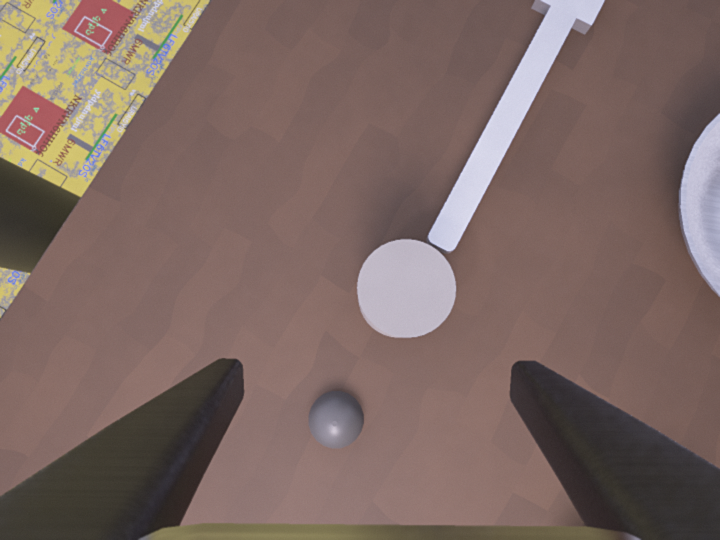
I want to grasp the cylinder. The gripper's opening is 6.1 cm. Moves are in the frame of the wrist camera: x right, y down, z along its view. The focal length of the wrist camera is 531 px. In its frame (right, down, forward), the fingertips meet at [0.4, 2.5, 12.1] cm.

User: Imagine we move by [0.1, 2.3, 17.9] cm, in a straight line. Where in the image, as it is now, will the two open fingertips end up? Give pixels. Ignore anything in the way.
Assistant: [314, 354] and [422, 355]

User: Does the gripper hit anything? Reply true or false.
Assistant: false

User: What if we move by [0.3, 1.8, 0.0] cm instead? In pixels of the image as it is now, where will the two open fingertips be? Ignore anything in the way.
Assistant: [258, 458] and [524, 460]

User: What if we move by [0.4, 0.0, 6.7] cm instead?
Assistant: [294, 340] and [467, 341]

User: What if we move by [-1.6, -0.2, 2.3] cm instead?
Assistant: [203, 353] and [426, 354]

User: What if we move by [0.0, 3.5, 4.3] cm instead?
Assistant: [273, 465] and [471, 467]
